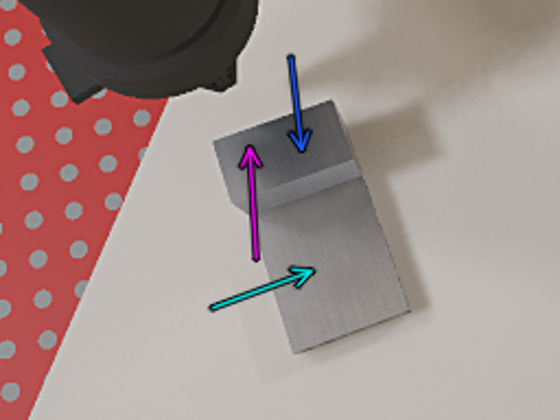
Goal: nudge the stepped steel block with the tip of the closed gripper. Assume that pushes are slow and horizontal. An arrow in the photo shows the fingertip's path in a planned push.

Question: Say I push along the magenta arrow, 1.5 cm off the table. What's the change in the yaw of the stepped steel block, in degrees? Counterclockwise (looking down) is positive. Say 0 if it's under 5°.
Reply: -42
